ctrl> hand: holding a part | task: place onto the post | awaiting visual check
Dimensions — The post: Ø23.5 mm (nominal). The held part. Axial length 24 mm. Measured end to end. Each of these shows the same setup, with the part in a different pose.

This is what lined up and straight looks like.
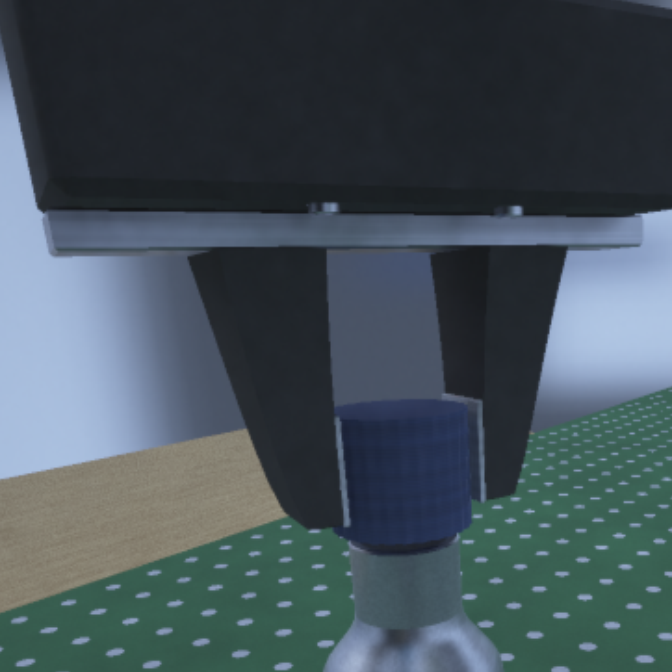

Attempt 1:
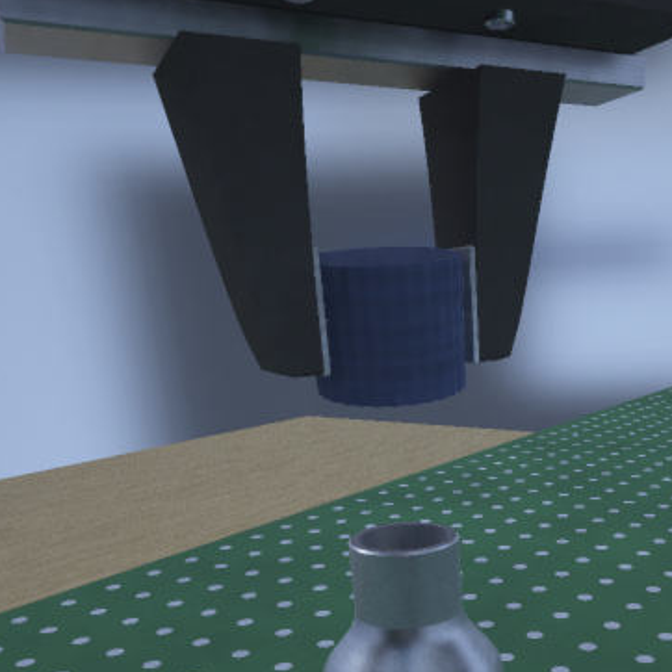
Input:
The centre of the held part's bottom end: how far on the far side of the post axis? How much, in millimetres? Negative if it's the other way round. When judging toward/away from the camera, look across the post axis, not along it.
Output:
-0.1

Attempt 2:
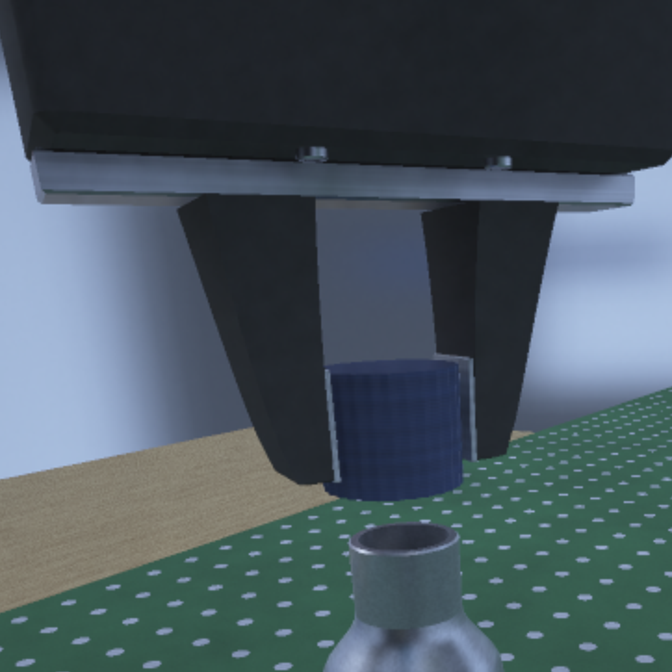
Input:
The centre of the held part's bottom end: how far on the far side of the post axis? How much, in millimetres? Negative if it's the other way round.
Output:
3.0

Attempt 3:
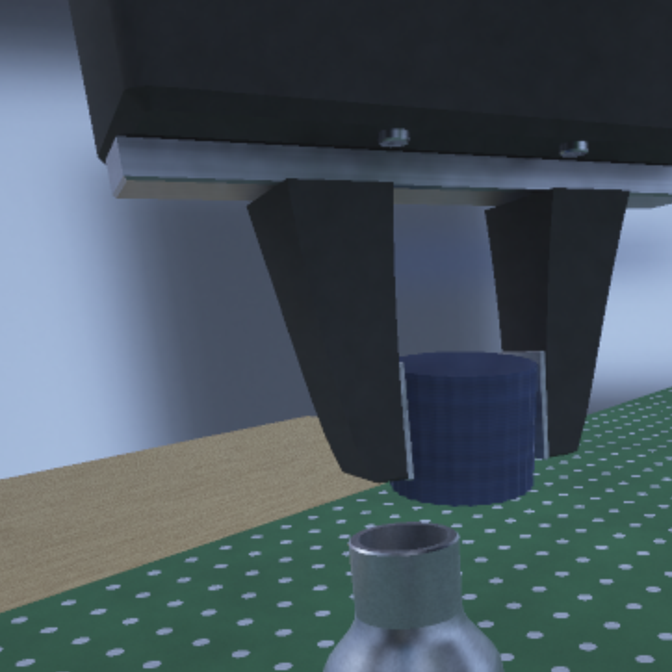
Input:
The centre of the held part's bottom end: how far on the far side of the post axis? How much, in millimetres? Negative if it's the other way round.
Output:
-2.6

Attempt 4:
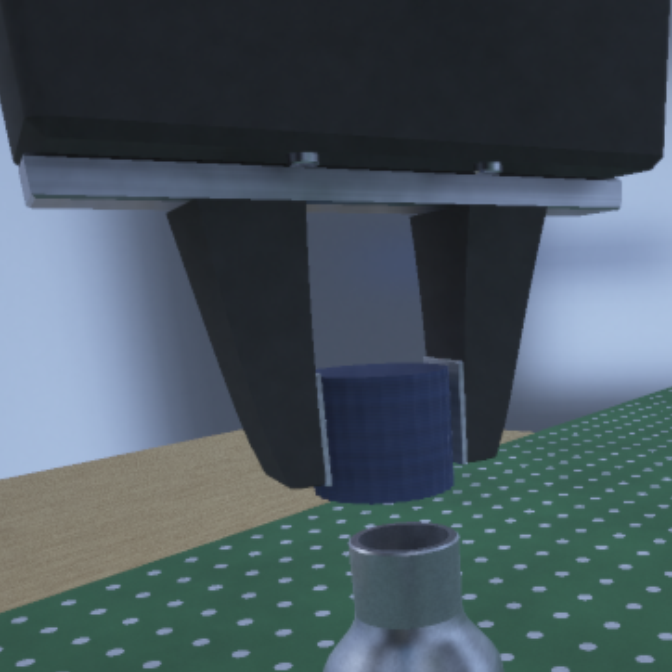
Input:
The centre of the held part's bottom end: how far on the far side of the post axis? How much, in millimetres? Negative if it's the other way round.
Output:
3.4

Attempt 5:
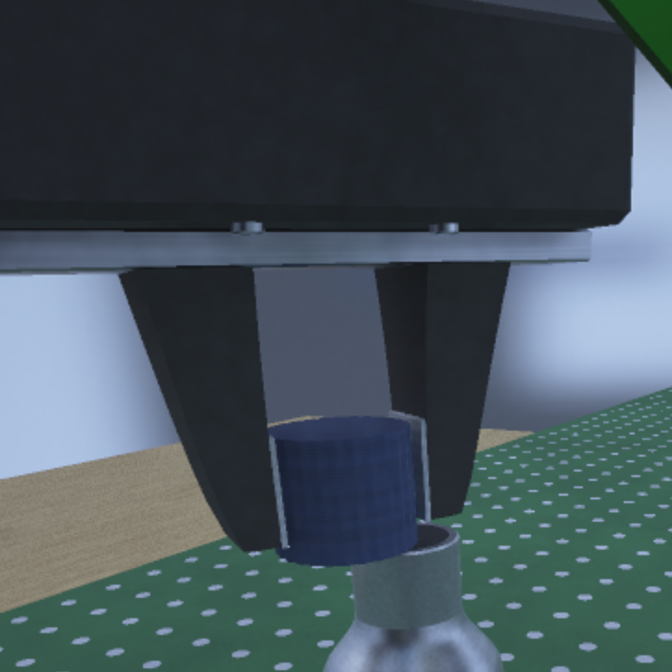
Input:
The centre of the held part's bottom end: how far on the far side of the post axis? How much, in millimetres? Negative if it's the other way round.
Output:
-2.5

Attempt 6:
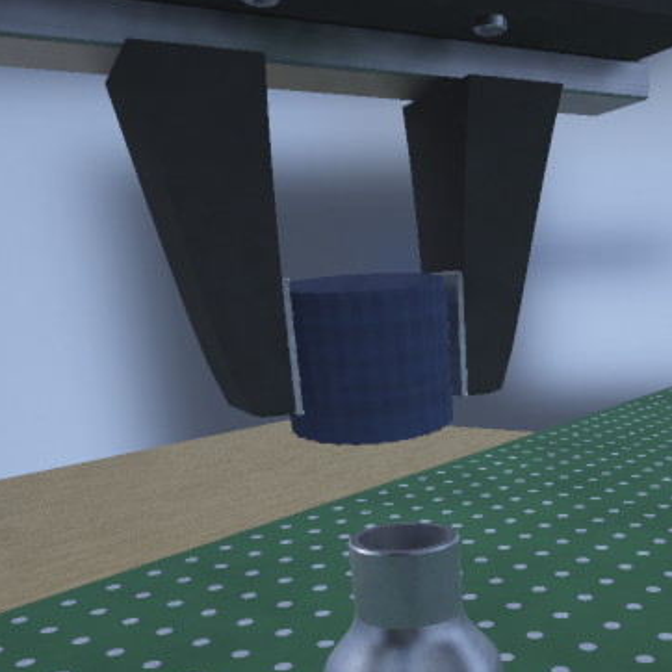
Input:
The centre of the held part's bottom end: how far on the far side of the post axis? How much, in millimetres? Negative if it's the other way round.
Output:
-14.8

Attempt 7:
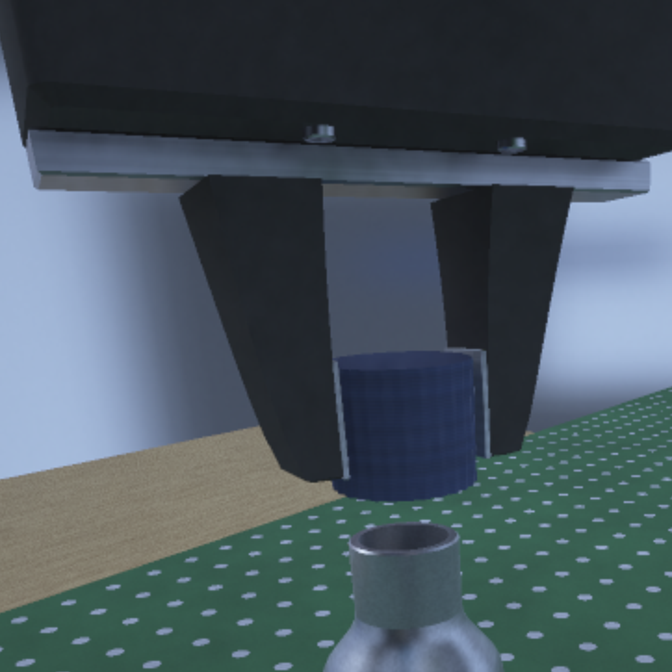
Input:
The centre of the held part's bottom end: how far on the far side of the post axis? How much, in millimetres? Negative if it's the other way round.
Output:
-2.9
